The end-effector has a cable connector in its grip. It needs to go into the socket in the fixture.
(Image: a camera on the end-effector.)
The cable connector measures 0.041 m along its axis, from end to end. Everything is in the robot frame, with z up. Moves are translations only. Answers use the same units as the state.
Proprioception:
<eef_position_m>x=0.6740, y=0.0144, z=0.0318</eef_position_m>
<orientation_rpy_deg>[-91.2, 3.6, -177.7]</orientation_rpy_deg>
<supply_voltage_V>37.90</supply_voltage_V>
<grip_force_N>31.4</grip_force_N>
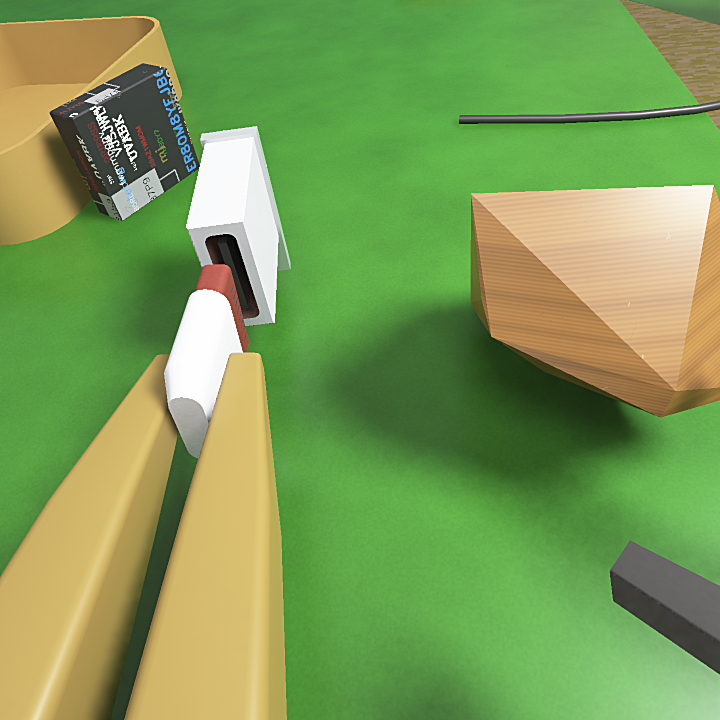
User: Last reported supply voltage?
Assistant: 37.90 V

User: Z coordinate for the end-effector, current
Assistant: 0.0318 m

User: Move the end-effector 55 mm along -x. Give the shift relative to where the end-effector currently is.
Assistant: x=-0.0550, y=0.0000, z=0.0000
